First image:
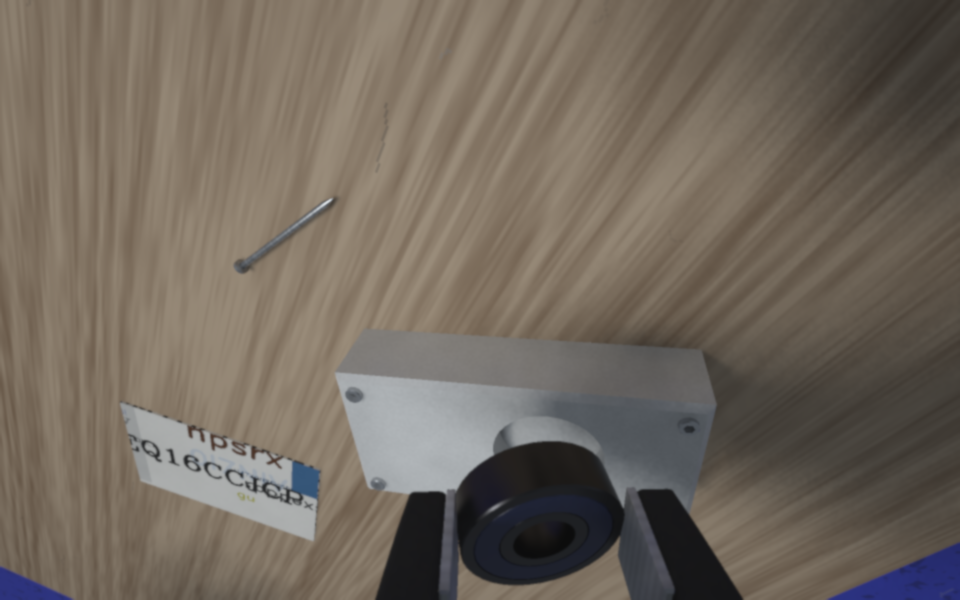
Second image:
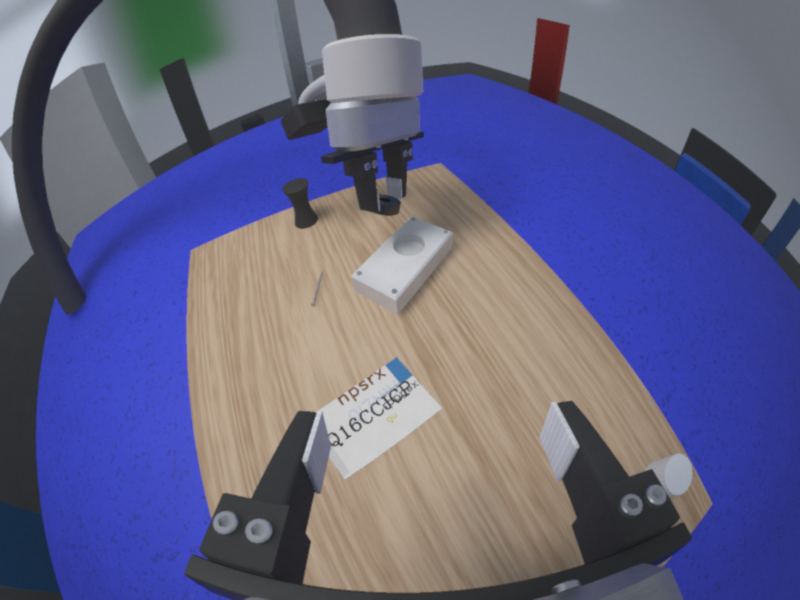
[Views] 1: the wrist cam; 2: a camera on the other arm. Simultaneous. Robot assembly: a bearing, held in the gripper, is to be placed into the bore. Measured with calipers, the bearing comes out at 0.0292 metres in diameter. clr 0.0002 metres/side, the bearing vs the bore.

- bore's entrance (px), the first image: [547, 456]
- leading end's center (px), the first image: [530, 494]
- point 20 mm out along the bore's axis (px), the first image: [540, 524]
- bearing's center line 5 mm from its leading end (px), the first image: [537, 518]
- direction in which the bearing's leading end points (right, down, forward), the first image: [-0.16, -0.55, 0.82]
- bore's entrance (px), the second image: [408, 244]
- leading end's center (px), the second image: [383, 209]
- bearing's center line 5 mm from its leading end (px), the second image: [383, 204]
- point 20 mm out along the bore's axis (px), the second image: [408, 228]
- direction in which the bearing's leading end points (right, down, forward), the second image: [-0.19, 0.78, 0.60]
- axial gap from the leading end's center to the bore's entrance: 31.4 mm
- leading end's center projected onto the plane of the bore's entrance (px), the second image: [385, 235]
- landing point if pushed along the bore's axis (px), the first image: [545, 382]
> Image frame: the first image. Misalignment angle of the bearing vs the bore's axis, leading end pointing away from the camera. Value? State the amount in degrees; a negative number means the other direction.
-1
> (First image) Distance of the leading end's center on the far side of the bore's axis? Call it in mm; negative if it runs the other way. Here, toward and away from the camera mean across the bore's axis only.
-25.7
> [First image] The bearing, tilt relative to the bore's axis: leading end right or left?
left
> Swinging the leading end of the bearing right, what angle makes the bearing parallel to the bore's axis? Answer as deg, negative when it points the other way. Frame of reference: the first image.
21
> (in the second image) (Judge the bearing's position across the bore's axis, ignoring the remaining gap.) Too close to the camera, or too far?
Too far.
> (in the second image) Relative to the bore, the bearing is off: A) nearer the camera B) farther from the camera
B
